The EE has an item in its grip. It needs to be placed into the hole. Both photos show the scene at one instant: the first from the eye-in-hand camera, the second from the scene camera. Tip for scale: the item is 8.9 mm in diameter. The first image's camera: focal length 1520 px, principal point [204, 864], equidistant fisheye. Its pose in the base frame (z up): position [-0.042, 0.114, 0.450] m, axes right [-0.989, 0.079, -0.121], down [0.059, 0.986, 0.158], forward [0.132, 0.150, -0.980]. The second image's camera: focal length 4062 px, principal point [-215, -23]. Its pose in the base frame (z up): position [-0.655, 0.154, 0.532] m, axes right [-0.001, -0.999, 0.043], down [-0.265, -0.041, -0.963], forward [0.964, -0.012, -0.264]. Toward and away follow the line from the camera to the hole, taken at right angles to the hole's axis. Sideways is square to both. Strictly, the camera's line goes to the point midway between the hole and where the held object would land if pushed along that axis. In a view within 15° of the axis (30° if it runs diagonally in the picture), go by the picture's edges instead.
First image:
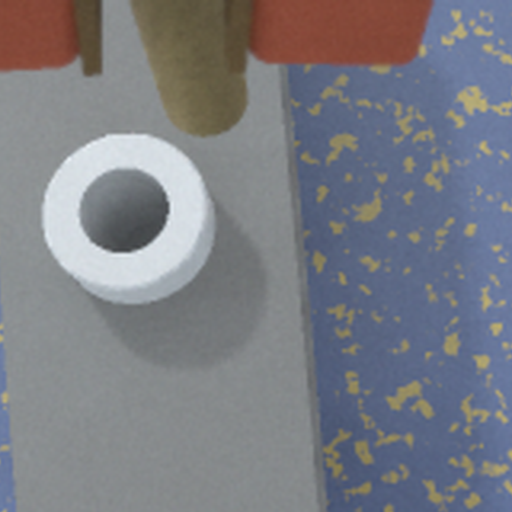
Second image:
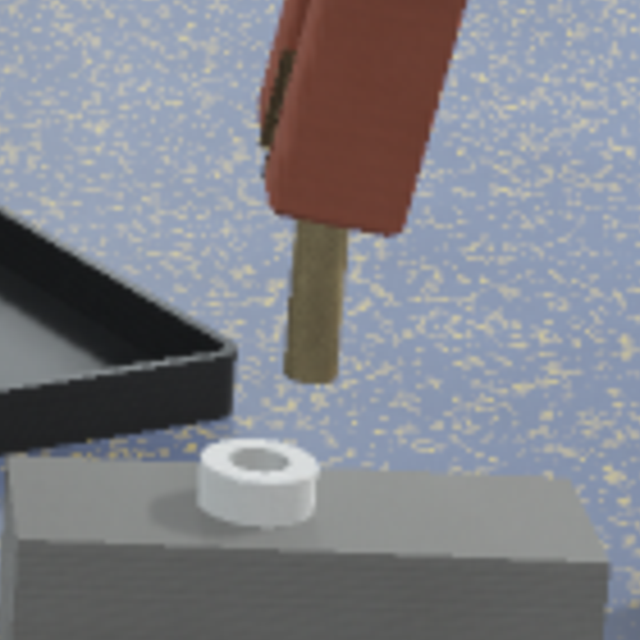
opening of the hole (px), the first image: [123, 210]
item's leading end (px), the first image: [205, 97]
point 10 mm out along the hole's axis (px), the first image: [108, 187]
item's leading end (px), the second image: [310, 374]
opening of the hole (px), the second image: [259, 459]
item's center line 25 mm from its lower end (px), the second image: [322, 232]
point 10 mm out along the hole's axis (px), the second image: [263, 404]
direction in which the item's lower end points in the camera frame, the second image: [-0.04, 0.95, 0.31]
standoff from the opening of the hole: 0.020 m
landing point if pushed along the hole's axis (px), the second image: [300, 489]
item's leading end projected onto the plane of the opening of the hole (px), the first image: [226, 154]
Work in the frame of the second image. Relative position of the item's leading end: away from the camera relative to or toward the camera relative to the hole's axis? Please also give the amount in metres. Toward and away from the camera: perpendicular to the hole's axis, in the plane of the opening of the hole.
toward, 0.012 m
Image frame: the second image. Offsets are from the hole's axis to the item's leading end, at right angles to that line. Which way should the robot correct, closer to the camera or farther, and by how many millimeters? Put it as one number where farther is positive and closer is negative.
+12 mm
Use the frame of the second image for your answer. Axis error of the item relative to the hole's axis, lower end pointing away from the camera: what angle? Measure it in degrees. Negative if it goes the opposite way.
2.6
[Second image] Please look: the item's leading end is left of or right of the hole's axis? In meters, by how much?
right, 0.007 m
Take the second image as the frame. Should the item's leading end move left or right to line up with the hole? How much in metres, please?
left, 0.007 m
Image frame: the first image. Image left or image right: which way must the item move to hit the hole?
Image left
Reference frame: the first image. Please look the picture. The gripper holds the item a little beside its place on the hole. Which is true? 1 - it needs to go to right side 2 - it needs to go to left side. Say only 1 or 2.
2
